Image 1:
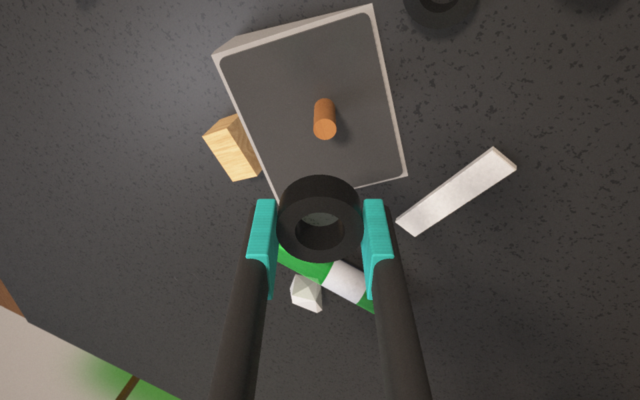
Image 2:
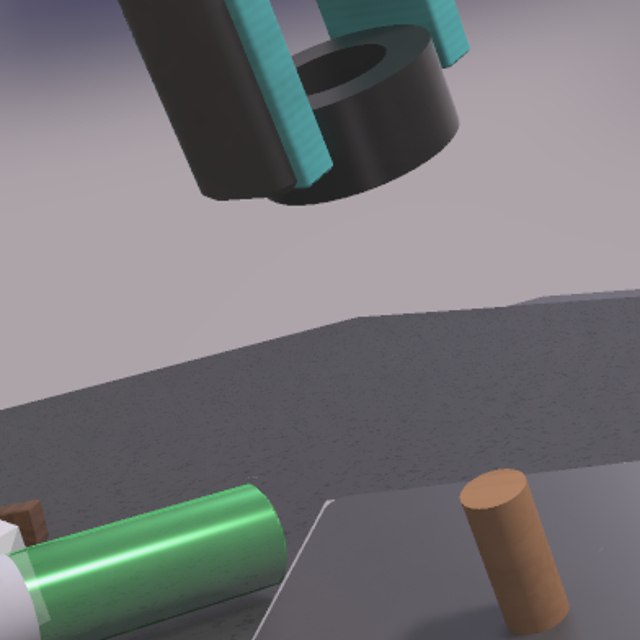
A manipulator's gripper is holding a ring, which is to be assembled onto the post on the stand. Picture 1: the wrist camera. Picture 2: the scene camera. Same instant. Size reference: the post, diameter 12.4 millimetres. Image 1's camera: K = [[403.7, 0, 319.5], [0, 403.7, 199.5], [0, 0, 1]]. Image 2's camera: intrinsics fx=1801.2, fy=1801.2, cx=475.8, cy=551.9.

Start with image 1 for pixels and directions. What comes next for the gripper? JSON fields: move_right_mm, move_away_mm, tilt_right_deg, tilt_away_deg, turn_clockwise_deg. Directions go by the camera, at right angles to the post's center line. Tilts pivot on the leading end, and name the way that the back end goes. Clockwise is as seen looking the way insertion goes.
{"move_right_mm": 2.3, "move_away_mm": -4.8, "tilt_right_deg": 0, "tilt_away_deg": -1, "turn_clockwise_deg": 0}
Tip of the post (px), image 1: (324, 129)
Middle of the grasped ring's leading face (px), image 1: (320, 208)
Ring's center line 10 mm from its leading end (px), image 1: (320, 224)
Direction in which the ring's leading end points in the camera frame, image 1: [0.00, -0.60, 0.80]
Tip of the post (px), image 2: (492, 488)
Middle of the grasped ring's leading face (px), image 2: (361, 156)
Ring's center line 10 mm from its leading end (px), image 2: (339, 99)
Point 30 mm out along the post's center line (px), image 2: (441, 345)
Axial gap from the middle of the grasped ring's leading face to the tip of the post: 64 mm
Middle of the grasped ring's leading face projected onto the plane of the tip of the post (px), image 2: (477, 479)
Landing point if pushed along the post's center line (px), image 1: (320, 137)

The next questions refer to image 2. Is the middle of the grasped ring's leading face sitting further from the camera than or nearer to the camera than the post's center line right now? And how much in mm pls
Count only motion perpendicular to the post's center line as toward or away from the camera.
5 mm further

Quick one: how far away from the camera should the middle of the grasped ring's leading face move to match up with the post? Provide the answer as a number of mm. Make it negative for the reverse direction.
-5
